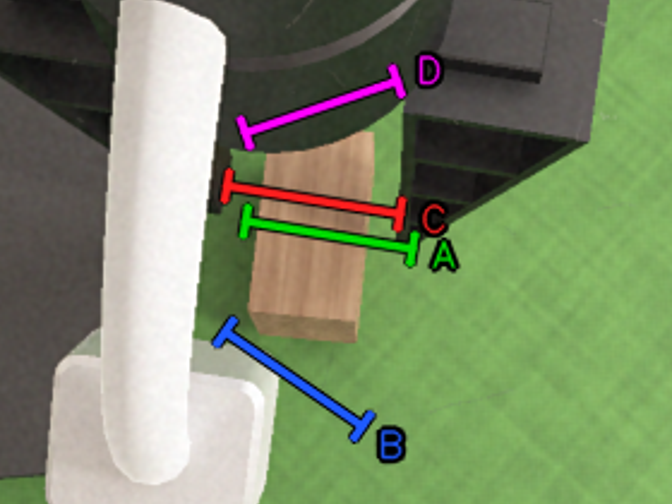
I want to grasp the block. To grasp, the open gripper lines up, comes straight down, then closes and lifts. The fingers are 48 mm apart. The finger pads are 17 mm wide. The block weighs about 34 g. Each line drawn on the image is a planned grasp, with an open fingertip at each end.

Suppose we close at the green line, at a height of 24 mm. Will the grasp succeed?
Yes.
